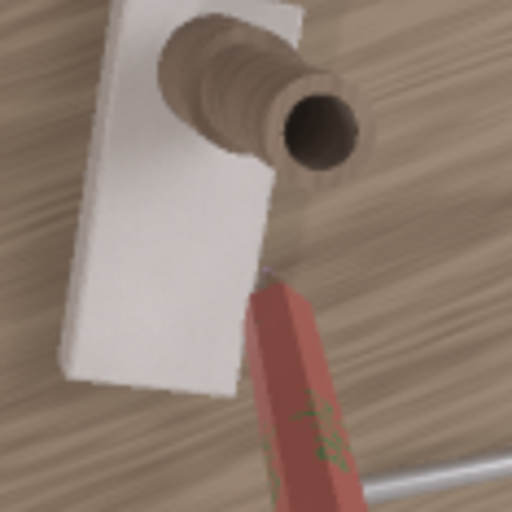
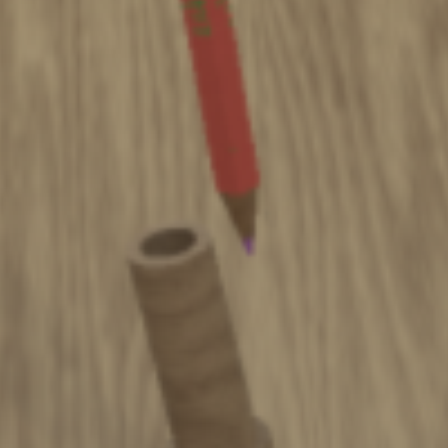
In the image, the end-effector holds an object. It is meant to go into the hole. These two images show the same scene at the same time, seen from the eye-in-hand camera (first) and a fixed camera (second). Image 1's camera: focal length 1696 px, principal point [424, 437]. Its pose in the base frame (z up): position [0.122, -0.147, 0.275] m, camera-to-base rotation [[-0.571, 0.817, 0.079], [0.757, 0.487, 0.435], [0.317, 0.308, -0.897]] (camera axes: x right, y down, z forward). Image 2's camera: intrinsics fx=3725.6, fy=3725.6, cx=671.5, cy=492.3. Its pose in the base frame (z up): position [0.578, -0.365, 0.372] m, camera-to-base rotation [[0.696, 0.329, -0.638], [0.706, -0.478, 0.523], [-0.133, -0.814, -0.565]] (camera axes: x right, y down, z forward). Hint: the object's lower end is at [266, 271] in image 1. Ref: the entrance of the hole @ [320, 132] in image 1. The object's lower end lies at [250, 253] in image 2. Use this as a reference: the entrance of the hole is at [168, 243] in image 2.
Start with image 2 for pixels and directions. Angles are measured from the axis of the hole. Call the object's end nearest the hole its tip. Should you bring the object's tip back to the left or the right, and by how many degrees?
The right, 2°
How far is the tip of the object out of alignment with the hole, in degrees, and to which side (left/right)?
2 degrees, left
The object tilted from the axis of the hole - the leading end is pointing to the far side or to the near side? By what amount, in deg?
11 degrees to the far side
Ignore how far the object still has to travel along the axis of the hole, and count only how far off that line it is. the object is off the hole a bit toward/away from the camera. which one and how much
toward, 13 mm
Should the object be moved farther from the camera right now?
Yes
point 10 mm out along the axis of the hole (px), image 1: [343, 144]
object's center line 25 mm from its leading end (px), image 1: [282, 344]
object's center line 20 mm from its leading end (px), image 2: [233, 158]
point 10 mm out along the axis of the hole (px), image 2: [155, 190]
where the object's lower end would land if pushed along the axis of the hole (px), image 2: [252, 264]
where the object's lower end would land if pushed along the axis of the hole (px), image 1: [262, 267]
